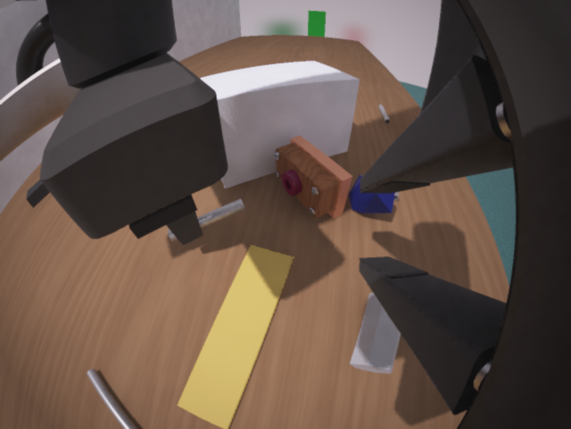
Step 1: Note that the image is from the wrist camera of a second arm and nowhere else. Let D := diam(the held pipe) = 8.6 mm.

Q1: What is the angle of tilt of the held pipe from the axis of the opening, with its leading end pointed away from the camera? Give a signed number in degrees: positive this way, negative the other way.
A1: -2.1

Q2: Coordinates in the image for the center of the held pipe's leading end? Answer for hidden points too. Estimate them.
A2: [242, 204]

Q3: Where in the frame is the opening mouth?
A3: [287, 184]

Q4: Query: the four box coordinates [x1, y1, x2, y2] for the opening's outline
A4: [284, 179, 290, 189]

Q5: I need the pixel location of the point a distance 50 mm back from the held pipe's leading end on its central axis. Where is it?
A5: [180, 231]

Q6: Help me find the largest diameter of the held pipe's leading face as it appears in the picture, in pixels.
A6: 12 px

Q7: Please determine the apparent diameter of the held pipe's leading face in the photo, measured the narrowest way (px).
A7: 2 px

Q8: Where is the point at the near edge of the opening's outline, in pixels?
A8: [289, 183]

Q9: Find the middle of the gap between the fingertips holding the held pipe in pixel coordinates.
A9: [188, 229]

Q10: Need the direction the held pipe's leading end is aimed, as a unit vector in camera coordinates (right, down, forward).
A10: [0.87, -0.39, 0.31]

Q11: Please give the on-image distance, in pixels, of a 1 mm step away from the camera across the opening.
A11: 0.5

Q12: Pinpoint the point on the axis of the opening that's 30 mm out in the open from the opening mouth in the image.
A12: [253, 199]

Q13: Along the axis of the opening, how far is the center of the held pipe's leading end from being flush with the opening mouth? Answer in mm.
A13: 39.6 mm

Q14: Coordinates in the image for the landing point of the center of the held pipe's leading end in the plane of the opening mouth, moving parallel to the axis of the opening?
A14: [287, 184]

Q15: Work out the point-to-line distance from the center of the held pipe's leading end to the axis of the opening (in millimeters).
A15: 0.0 mm
